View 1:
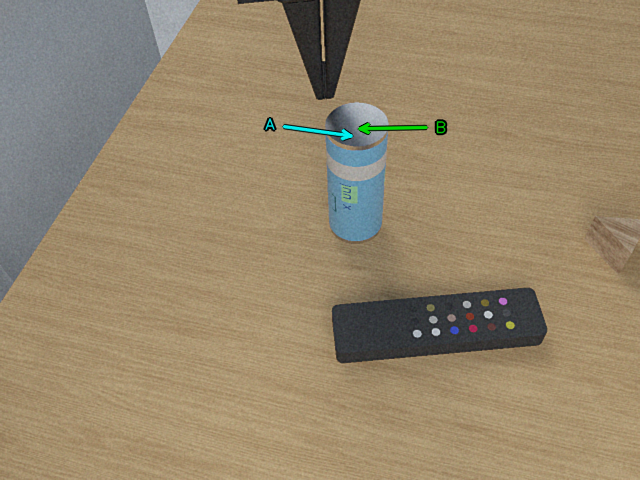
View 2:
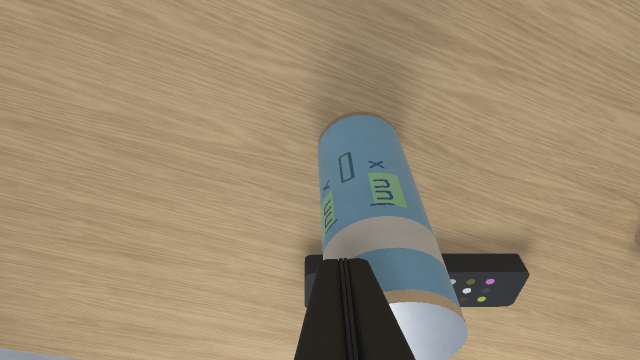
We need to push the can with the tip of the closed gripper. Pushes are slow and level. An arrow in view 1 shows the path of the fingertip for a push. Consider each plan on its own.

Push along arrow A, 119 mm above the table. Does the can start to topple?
Yes

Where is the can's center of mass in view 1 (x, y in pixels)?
[356, 177]

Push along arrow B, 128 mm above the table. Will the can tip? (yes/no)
yes
